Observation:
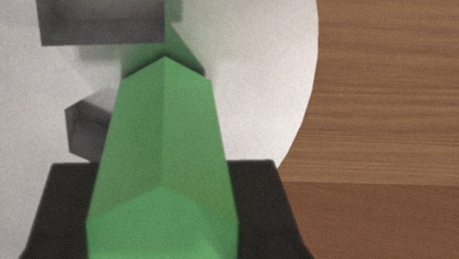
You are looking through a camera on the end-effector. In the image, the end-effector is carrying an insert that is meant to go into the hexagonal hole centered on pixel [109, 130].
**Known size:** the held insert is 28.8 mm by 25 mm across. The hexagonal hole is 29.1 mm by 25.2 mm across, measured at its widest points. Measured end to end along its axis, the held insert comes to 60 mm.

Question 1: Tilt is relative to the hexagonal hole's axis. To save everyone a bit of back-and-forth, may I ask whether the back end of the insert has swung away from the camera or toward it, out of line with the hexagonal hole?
Toward
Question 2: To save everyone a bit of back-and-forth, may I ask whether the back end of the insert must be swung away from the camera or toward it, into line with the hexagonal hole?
Away
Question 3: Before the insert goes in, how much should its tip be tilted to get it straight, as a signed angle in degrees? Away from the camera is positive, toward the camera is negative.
-3.0°
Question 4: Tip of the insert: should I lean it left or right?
Left.
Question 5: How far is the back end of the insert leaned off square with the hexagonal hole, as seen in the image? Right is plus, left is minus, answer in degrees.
-1.8°
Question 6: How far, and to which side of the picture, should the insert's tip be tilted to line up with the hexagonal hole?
1.8° to the left
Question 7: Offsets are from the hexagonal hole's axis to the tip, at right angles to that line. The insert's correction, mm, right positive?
-15.4 mm
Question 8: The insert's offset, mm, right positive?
15.4 mm
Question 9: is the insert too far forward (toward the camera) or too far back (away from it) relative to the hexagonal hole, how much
too far forward, 11.0 mm
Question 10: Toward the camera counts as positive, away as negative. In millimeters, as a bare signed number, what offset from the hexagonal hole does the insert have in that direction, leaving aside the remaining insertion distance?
11.0
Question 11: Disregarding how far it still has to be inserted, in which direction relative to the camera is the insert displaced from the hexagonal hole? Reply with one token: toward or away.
toward
